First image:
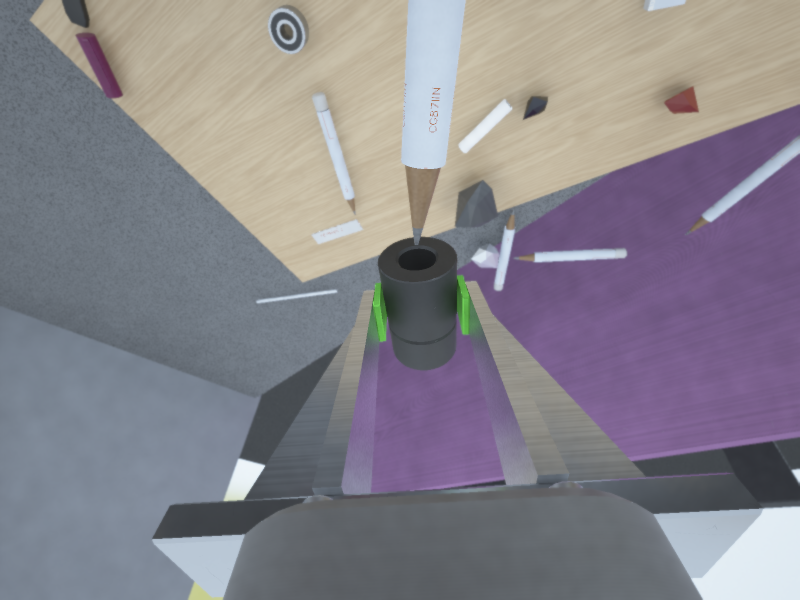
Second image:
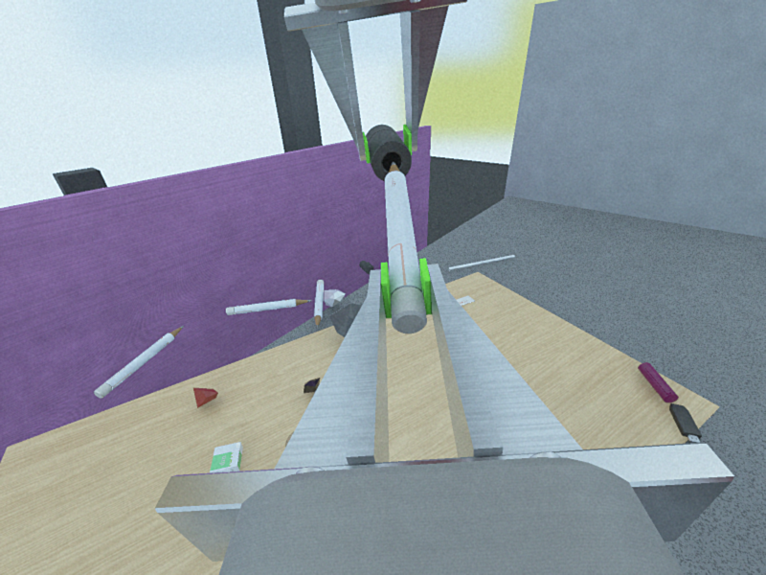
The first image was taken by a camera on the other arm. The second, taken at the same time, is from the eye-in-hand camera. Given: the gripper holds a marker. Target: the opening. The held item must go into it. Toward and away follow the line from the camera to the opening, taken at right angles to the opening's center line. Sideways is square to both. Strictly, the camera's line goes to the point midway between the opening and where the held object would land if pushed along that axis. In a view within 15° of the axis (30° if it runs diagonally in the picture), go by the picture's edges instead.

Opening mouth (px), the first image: x=416, y=257
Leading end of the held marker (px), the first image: x=416, y=244
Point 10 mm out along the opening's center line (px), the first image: x=414, y=231
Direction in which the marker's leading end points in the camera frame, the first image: [-0.04, 0.78, 0.62]
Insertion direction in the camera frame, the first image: [0.10, 0.74, 0.67]
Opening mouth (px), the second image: x=392, y=162
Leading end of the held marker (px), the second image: x=393, y=163
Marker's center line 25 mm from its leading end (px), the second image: x=395, y=181
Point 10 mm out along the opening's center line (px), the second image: x=395, y=167
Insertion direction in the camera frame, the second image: [-0.16, -0.62, 0.77]
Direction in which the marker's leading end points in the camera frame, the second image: [-0.02, -0.69, 0.73]
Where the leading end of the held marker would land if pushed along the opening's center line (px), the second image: x=391, y=159
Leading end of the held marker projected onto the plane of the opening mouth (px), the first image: x=417, y=260
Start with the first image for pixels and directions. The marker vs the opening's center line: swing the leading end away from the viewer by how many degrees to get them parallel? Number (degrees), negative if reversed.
+4
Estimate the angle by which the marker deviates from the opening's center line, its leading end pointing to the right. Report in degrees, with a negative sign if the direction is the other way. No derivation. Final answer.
-9
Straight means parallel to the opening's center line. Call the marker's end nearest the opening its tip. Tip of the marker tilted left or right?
Left
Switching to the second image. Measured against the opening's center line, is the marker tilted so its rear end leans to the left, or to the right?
Left
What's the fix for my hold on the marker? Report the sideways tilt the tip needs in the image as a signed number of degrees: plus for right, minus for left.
-9°
